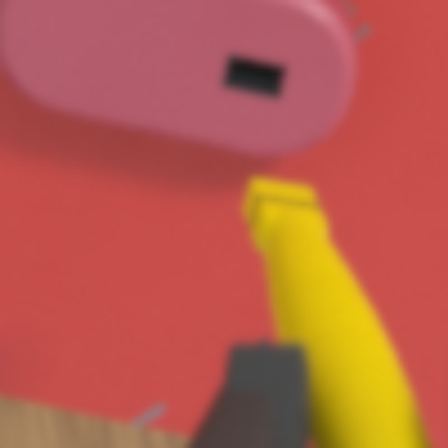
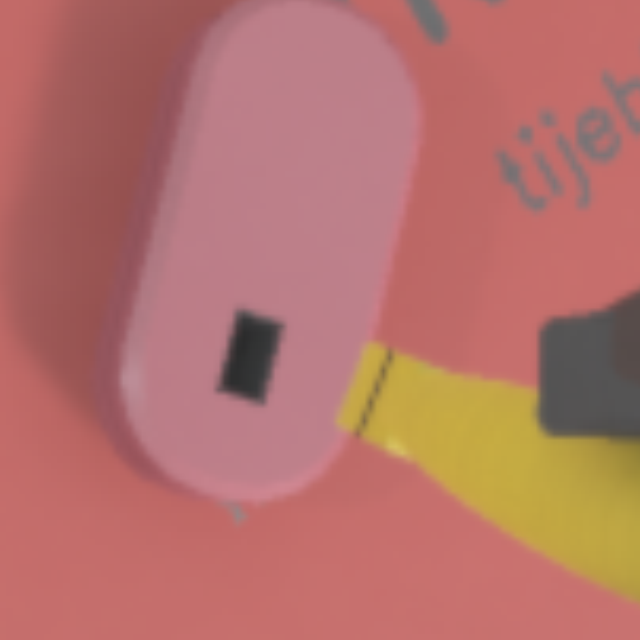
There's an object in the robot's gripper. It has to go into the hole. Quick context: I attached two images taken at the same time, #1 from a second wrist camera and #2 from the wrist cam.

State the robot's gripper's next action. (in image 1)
Tilt the object's back end 13.1 degrees to the left, pivoting on its tip. Turn it 3.0 degrees anticlockwise, as seen from its back end. Move the object 4.7 mm to the left and 1.7 mm nearer to the camera. Then slide it straight in.
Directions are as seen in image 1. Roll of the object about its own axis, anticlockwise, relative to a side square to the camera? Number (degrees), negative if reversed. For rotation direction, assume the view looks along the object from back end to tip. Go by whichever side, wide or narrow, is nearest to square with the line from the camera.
-33.5
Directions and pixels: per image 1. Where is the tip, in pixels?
(276, 197)
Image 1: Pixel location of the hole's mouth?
(254, 76)
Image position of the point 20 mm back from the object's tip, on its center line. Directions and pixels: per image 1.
(313, 293)
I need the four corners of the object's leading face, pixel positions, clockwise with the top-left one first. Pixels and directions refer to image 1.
(251, 176), (310, 186), (301, 217), (242, 207)
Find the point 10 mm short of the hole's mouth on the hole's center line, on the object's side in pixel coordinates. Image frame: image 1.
(247, 107)
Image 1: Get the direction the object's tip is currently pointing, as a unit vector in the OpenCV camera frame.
[-0.22, -0.42, 0.88]
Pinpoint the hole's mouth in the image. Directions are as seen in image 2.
(250, 356)
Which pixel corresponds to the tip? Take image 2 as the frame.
(371, 390)
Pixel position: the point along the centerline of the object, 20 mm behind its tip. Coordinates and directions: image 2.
(493, 445)
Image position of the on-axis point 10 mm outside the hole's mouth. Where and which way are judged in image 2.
(299, 348)
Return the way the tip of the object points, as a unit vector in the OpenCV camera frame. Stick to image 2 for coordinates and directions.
[-0.38, -0.24, 0.90]
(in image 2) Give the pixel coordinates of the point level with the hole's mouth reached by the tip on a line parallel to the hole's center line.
(221, 407)
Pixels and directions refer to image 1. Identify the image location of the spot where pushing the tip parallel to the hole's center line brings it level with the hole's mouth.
(291, 96)
